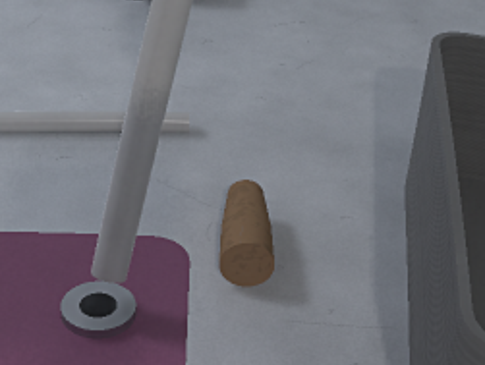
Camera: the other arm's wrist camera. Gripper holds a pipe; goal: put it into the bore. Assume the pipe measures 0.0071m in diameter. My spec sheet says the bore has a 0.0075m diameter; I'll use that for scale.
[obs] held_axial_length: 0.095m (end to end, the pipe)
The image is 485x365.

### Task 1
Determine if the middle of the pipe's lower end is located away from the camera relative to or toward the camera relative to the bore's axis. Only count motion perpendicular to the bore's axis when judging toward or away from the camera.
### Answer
Away
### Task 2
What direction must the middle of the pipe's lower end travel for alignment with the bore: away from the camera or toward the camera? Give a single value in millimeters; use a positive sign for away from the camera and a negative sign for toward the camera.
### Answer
-2.0
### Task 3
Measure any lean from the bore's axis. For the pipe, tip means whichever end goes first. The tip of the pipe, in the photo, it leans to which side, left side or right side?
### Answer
left
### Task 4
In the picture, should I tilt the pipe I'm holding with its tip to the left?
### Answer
No
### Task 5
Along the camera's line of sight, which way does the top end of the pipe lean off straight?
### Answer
Away from the camera
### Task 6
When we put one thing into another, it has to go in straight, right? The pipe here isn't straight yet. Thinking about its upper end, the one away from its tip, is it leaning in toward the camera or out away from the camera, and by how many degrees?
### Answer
Out away from the camera, 15 degrees.
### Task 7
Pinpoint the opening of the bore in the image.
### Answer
x=98, y=305
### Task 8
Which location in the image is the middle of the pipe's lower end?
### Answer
x=108, y=275
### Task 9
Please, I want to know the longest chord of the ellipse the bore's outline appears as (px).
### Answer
38 px
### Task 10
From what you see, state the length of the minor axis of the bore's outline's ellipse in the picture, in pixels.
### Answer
25 px
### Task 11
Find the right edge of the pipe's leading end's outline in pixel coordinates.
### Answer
x=126, y=278
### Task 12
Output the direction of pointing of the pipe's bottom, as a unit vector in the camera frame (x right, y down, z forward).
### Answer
[-0.22, 0.84, 0.49]
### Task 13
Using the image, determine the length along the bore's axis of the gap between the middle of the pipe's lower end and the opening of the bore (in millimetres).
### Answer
5.9 mm
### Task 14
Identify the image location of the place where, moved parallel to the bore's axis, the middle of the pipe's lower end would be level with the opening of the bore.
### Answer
x=109, y=298
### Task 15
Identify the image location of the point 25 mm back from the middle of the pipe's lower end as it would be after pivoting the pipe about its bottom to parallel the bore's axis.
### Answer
x=105, y=167
